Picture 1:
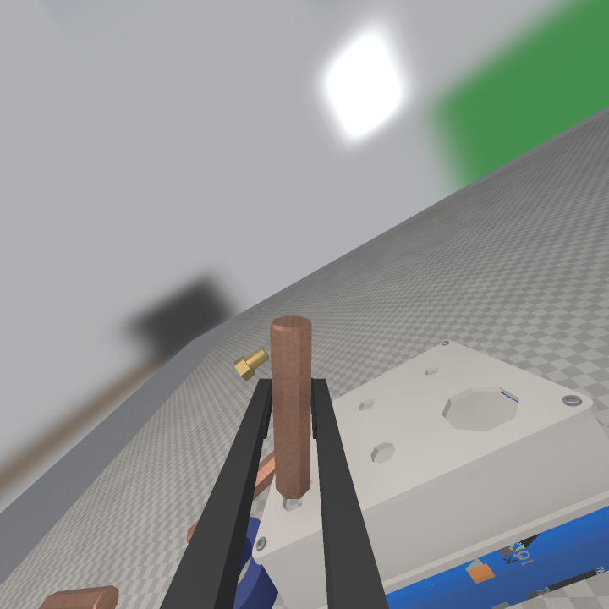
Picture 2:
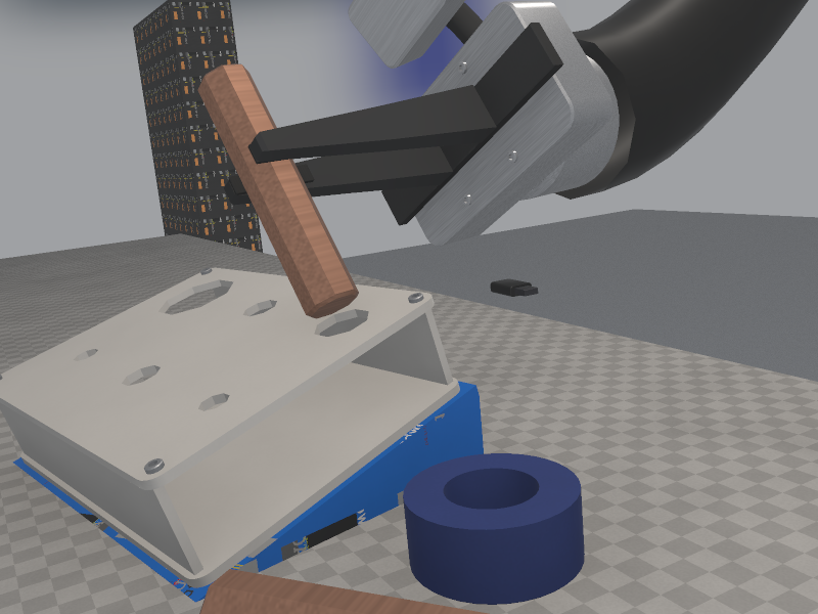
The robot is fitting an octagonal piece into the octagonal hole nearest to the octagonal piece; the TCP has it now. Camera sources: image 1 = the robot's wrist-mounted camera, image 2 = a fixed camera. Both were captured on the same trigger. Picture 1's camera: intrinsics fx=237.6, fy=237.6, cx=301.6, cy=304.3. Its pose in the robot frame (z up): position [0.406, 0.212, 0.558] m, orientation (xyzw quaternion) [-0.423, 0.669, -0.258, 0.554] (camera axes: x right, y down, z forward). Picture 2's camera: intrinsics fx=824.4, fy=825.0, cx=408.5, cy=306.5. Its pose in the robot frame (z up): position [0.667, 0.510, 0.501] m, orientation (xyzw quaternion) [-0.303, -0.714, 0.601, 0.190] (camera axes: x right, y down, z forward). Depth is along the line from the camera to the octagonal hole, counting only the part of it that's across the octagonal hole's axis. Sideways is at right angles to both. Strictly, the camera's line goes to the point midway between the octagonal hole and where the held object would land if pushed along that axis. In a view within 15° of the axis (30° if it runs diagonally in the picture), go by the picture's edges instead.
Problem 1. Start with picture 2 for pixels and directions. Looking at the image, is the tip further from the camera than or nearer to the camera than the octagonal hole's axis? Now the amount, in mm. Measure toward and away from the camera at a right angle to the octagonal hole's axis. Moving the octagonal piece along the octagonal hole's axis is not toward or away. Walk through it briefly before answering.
Picture 2: tip at (334, 306), octagonal hole at (341, 322)
Picture 1: tip at (293, 483), octagonal hole at (297, 493)
Let g be the gap along the axis, d the offset away from picture 2's camera, and s the offset to the right in picture 2
s ≈ -0.6 mm
In picture 2 it looks 6.0 mm out along the axis: 0.93 g + 0.35 d = 6.0
In picture 1 it looks 5.2 mm out along the axis: 0.85 g - 0.46 d - 0.25 s = 5.2
Solving: g = 6.2 mm, d = 0.6 mm
Answer: 0.6 mm further
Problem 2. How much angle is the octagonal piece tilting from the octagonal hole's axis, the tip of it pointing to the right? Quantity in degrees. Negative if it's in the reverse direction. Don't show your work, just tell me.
6
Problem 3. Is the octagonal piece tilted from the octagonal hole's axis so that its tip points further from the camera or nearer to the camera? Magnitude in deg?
33 degrees nearer
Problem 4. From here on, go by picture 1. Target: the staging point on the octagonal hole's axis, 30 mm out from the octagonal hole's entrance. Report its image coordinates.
(270, 447)
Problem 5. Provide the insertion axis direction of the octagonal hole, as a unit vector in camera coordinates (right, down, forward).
[0.51, 0.86, 0.00]
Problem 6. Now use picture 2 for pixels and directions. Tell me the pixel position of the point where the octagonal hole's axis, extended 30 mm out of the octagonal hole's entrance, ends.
(313, 242)
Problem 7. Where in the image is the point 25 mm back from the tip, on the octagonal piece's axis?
(303, 243)
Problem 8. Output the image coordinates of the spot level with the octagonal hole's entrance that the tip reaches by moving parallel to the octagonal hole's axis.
(339, 322)
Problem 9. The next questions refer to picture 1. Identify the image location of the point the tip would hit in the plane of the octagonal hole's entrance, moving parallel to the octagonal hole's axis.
(298, 492)
